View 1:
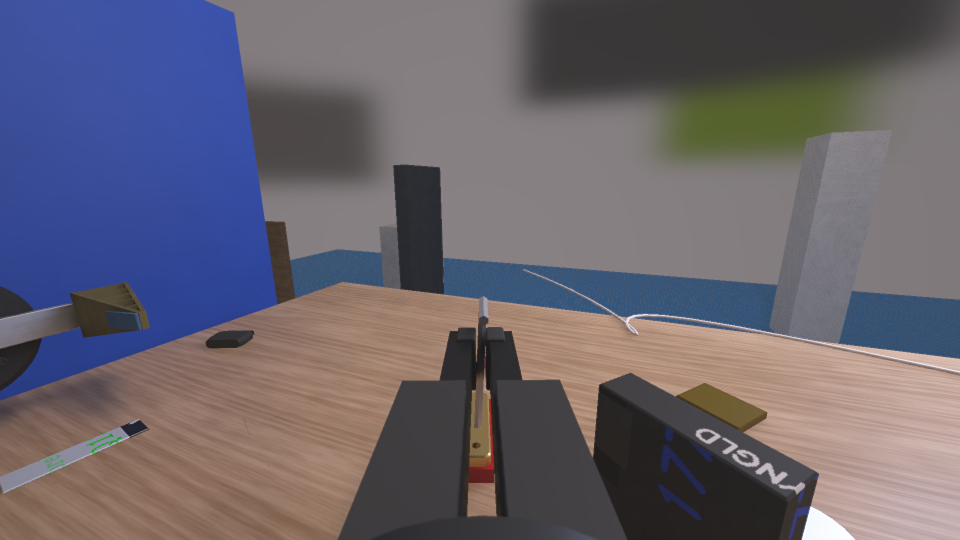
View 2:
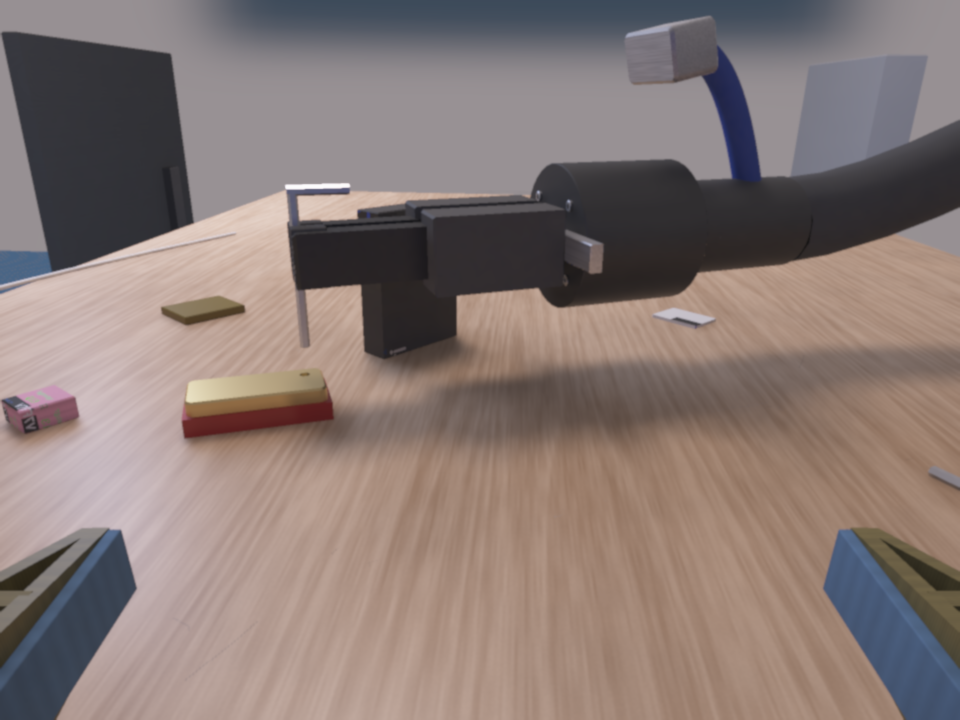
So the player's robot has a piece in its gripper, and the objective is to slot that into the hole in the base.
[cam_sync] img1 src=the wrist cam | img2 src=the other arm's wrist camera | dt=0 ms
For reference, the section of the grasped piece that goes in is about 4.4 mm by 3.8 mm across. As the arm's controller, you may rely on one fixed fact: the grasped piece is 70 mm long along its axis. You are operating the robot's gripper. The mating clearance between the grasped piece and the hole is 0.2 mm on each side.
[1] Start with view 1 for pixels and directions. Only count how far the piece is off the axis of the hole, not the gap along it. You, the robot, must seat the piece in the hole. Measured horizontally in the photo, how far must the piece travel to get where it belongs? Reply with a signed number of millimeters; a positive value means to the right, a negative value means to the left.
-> -0.9 mm
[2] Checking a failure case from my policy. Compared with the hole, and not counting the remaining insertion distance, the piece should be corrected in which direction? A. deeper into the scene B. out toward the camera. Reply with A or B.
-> A
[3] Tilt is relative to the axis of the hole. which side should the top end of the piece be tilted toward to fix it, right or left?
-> left
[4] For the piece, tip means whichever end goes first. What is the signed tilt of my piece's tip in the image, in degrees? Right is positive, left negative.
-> -3°
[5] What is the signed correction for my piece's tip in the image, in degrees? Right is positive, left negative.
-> 3°
